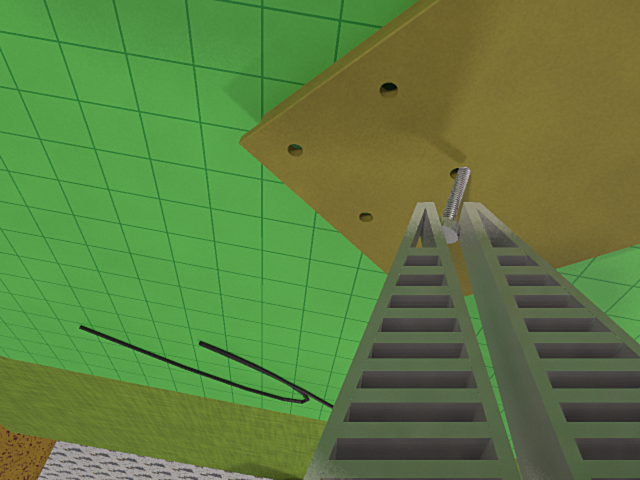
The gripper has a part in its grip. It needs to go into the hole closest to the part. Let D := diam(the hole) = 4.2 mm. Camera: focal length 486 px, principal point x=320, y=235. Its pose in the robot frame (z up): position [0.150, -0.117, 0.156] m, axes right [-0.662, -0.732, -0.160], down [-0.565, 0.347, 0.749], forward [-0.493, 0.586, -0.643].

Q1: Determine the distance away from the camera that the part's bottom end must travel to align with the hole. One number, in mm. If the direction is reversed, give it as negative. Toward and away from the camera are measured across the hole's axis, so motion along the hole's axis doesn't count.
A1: 3
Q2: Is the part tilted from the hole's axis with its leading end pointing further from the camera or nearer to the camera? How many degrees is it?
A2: nearer, 6°
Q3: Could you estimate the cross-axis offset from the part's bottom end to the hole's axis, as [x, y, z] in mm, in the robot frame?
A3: [-2.1, 3.0, 0.0]
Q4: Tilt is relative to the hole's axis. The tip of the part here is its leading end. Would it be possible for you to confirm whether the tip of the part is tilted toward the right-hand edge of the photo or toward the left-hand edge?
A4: It is tilted toward the right-hand edge.
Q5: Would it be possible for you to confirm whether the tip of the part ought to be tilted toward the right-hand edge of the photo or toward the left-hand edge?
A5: It ought to be tilted toward the left-hand edge.
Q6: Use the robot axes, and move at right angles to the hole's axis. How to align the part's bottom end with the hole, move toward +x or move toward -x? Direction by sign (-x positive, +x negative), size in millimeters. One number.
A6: 2
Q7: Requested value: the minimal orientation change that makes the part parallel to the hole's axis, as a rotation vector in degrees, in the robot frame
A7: [17, -2, 0]
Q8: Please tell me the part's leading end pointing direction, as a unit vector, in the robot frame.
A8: [-0.04, -0.29, -0.96]
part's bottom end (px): x=464, y=170
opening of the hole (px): x=458, y=174
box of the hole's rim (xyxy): [449, 167, 466, 180]
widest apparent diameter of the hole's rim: 17 px
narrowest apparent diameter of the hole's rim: 12 px
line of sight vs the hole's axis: 42°
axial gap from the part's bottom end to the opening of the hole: 2 mm
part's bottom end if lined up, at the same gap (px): x=458, y=180
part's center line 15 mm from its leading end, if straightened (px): x=466, y=213
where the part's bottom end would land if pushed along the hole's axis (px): x=464, y=163
